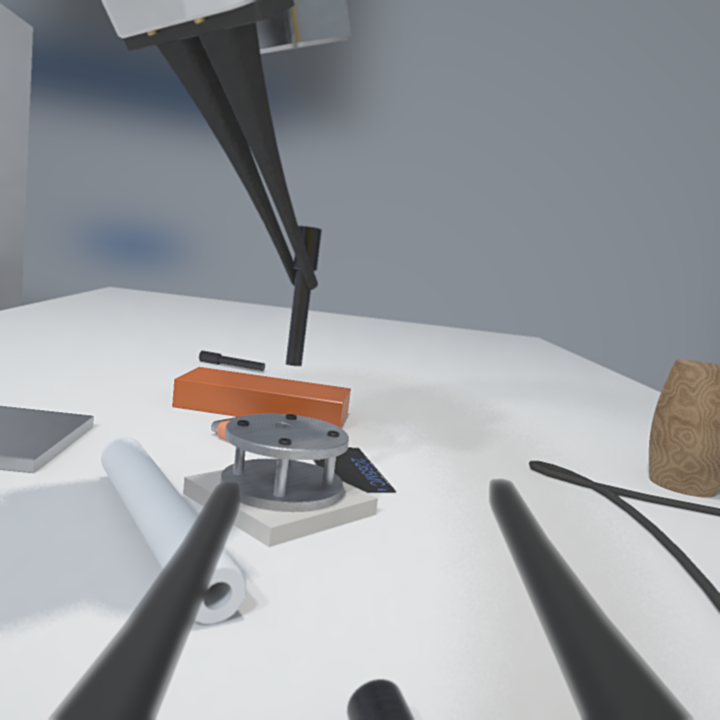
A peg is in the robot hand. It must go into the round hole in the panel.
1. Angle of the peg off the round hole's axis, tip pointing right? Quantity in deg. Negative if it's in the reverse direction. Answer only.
-1

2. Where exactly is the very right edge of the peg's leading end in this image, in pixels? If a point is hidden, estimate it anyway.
x=301, y=366

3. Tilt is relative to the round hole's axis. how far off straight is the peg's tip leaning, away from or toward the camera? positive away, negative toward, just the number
-3°

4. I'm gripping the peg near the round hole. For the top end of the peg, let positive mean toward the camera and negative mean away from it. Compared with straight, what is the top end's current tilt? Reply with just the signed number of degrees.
-3

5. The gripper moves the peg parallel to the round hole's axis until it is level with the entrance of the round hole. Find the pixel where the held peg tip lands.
x=286, y=427

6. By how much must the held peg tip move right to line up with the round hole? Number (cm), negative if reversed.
-0.3

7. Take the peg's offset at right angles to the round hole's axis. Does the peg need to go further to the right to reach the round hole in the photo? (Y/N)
N

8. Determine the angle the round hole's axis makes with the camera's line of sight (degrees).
74

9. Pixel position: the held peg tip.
x=293, y=365

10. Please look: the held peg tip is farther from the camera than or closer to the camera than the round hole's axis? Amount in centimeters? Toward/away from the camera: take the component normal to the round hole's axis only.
0.3 cm closer

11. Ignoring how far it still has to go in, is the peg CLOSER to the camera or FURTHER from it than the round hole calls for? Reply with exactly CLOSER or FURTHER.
CLOSER

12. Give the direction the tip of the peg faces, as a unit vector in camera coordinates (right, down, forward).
[-0.13, 0.99, 0.11]

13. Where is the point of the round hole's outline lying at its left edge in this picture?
x=271, y=424

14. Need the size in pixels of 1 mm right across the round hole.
2.1

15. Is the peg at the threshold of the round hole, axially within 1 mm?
no

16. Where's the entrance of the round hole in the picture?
x=281, y=425

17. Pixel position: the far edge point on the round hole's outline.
x=281, y=422

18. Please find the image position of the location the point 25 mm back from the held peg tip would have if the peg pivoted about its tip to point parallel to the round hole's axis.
x=299, y=312

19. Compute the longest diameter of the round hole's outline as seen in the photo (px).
20

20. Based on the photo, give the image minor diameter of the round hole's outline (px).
5

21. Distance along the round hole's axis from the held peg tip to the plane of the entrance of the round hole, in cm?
3.1 cm
